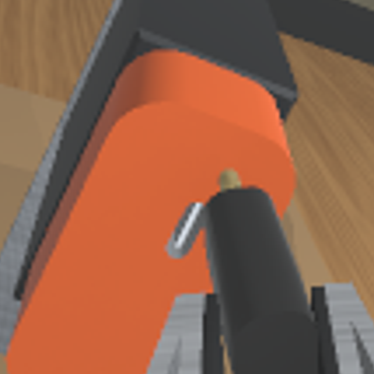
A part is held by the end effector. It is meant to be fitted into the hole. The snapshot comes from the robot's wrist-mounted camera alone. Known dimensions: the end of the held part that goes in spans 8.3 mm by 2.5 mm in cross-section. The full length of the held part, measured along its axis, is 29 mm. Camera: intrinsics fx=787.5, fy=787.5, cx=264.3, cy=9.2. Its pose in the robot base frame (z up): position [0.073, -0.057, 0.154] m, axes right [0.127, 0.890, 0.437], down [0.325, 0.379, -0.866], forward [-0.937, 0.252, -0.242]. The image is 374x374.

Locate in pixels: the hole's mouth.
(187, 230)

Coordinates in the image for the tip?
(229, 196)

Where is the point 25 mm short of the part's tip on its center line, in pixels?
(269, 334)

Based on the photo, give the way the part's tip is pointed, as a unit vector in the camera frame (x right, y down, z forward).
[-0.20, -0.32, 0.93]

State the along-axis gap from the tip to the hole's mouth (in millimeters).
2.2 mm

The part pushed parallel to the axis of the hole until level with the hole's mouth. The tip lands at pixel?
(228, 187)

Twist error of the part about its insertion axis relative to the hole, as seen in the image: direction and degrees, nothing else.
counterclockwise 29°

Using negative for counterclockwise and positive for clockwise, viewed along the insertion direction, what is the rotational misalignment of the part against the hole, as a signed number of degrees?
-29°

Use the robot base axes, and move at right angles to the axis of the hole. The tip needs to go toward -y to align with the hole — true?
yes

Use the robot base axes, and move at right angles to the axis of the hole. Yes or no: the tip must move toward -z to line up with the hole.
yes

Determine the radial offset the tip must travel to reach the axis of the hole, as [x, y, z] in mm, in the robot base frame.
[-0.1, -2.3, -8.0]

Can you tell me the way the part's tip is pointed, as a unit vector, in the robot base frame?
[-1.00, -0.06, -0.03]

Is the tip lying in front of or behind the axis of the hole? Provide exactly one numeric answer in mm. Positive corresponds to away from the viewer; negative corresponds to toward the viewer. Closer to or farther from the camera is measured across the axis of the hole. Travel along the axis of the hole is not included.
-6.0

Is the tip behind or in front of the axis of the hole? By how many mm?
in front, 6.0 mm

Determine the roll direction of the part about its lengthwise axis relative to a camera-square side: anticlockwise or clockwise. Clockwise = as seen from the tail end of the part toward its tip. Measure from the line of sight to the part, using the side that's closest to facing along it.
clockwise

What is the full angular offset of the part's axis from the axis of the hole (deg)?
5°

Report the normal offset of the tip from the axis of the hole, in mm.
8.3 mm
